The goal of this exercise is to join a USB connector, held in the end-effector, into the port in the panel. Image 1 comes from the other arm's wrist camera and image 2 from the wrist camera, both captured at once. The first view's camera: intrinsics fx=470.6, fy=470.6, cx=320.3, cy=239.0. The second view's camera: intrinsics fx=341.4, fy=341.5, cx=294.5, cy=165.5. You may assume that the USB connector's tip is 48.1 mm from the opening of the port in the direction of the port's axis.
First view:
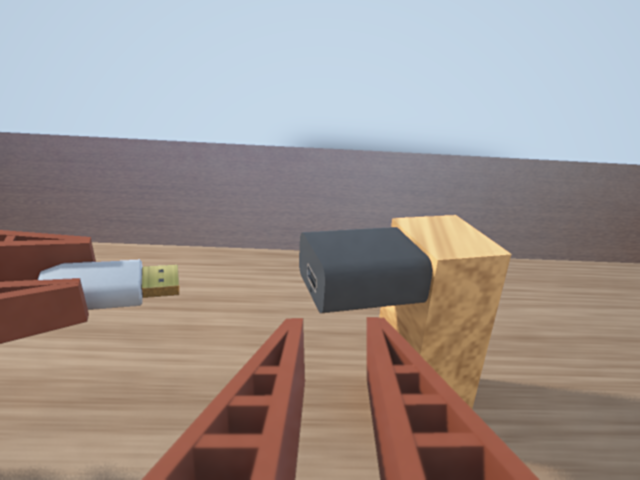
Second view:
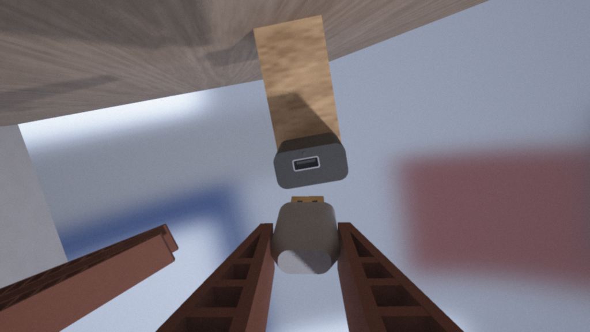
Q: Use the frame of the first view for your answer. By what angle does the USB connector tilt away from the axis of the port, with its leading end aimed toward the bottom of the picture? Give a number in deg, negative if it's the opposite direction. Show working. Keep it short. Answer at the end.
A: Leading end at [178, 279]
30 mm back along its center line: [83, 286]
If it were straight, that would be at [84, 287]
The difference has a component of 1.1 px toward the top of the picture
At about 3.04 px/mm, that's 1.1 / 3.04 = 0.4 mm
Its rear end leans asin(0.4 / 30) = 1° that way, so its leading end points toward the bottom of the picture
Answer: 1
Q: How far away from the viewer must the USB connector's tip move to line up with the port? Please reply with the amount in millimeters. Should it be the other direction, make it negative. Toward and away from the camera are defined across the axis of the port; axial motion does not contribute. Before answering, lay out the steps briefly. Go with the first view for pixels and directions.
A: The first view: leading end at [178, 279], port at [311, 277]
The second view: leading end at [307, 201], port at [306, 163]
Let g be the gap along the axis, d the offset away from the first view's camera, and s the offset downward in the first view
s ≈ -3.2 mm
In the first view it looks 46.1 mm out along the axis: 0.97 g + 0.25 d = 46.1
In the second view it looks 0.7 mm across the axis (right is positive): 0.77 d - 0.64 s = 0.7
Solving: g = 48.0 mm, d = -1.8 mm
Answer: 1.8
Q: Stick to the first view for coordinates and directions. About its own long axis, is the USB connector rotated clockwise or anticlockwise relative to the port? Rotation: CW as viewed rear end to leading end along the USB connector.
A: Clockwise
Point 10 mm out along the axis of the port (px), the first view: [285, 279]
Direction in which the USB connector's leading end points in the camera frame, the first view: [0.95, -0.04, 0.31]
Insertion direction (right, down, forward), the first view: [0.96, -0.06, 0.27]
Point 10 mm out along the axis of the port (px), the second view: [306, 168]
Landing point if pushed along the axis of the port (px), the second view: [307, 170]
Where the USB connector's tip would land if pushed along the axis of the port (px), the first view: [312, 269]
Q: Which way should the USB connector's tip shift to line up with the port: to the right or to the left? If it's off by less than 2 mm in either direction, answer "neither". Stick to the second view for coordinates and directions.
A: neither
